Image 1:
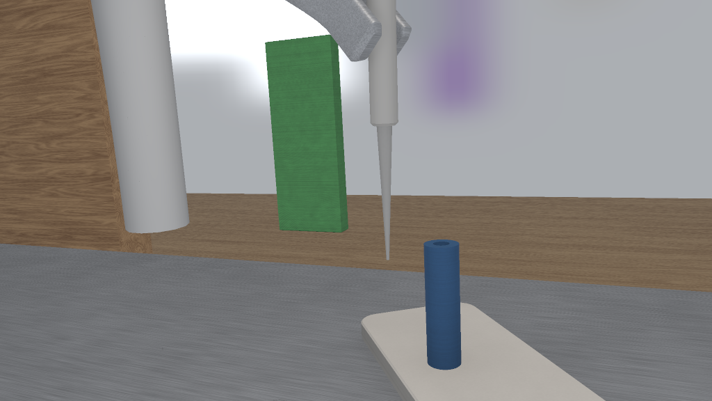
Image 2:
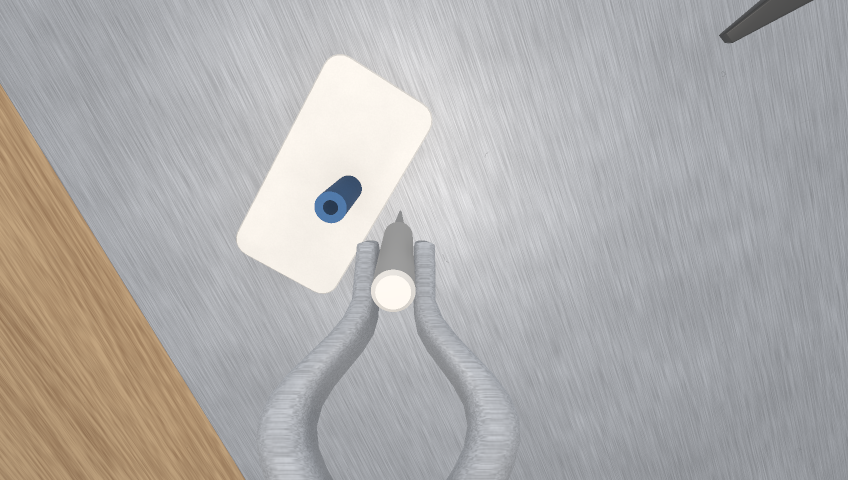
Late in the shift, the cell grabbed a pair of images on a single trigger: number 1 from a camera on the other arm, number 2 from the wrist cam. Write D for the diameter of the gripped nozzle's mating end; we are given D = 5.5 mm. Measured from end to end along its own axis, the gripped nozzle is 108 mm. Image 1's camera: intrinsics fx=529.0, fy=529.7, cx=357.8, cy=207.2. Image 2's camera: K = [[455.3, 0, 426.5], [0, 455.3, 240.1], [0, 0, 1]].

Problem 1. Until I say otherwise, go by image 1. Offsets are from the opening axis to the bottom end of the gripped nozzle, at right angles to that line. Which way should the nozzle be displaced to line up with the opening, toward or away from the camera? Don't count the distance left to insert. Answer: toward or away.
away
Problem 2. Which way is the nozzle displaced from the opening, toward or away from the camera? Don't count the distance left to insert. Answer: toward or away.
toward
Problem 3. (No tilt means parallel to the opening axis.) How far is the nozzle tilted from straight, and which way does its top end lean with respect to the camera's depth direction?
3 degrees, top end toward the camera
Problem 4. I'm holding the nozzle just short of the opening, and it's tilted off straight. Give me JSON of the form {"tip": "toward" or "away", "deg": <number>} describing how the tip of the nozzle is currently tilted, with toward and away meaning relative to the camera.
{"tip": "away", "deg": 3}
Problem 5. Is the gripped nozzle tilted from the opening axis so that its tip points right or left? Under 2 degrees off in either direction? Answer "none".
none
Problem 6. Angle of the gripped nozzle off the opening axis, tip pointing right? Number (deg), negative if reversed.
-1
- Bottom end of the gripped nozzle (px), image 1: x=387, y=259
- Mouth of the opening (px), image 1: x=441, y=243
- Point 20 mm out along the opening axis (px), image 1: x=440, y=195
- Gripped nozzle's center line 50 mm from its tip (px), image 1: x=384, y=124
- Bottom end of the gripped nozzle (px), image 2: x=400, y=211
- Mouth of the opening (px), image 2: x=330, y=207
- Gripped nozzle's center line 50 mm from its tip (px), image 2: x=398, y=235
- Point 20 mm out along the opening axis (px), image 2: x=320, y=217
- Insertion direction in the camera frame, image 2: [-0.01, -0.27, 0.96]
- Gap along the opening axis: 0.2 mm
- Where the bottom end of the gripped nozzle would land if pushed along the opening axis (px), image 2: x=400, y=211
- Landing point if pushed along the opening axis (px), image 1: x=387, y=260
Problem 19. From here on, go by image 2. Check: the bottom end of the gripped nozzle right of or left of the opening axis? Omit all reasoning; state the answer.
Right
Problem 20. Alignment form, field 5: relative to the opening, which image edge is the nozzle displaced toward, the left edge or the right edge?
Right edge
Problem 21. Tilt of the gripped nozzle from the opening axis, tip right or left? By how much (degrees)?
Left, 2 degrees
